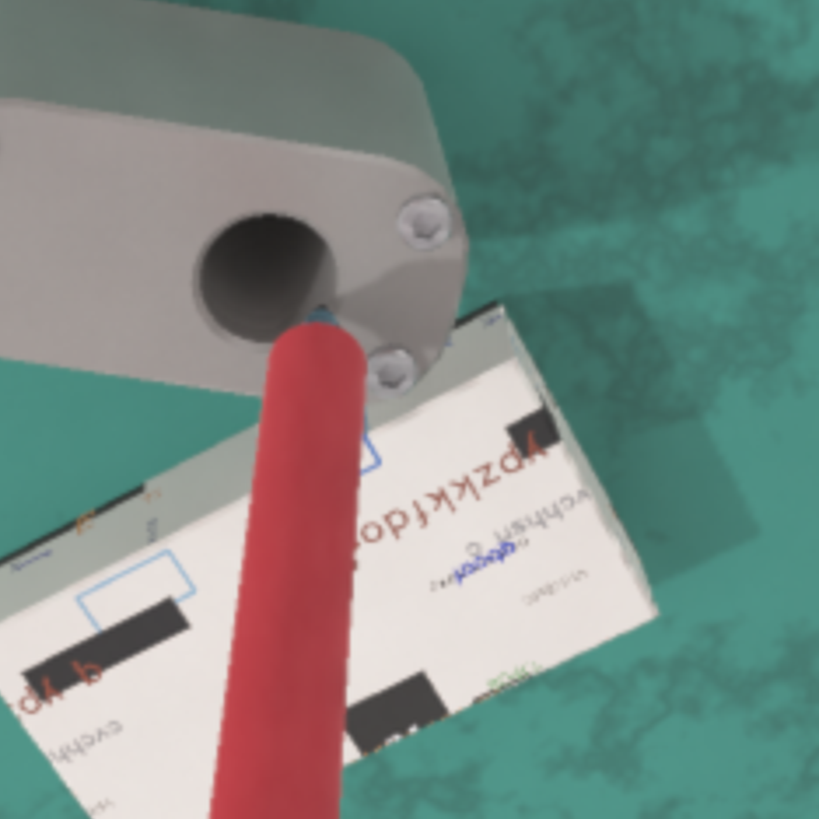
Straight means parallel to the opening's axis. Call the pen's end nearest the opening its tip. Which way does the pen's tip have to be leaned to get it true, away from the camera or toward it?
Away

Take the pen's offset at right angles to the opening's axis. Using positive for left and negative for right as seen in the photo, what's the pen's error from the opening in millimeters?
-5.1 mm

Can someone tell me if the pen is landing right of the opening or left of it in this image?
It's landing right of it.

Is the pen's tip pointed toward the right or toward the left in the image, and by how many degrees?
Toward the right, 6°

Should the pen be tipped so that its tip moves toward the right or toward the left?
Its tip should move toward the left.

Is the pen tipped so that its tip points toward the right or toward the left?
Its tip points toward the right.

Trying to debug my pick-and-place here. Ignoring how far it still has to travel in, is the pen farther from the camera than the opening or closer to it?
Farther
